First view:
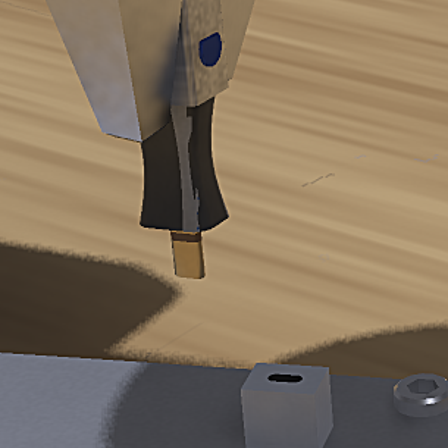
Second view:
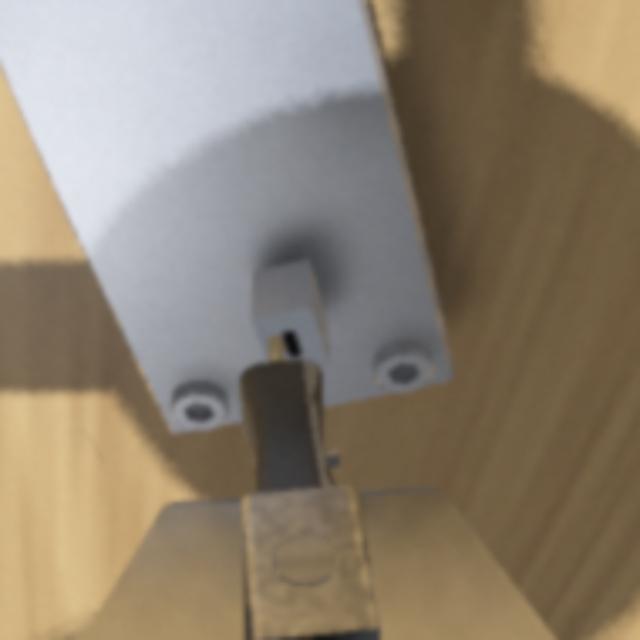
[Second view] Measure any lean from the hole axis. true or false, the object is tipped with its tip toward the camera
false
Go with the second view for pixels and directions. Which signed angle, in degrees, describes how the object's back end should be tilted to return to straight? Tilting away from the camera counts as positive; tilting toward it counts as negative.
+4°
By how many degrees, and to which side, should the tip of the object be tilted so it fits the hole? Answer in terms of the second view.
4° to the right
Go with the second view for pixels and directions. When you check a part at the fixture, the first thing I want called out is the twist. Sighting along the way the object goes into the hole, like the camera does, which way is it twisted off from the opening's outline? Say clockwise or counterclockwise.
clockwise
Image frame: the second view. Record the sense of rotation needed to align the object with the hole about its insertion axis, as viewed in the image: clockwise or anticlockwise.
anticlockwise
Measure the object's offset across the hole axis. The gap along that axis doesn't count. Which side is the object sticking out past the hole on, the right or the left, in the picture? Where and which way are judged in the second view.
left
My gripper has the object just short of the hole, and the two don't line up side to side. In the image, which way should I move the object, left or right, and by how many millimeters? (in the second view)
Right, 1.5 mm
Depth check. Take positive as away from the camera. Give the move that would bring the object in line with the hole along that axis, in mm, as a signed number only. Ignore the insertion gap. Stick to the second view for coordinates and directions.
+10.2
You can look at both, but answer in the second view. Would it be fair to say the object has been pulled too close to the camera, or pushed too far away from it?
pulled
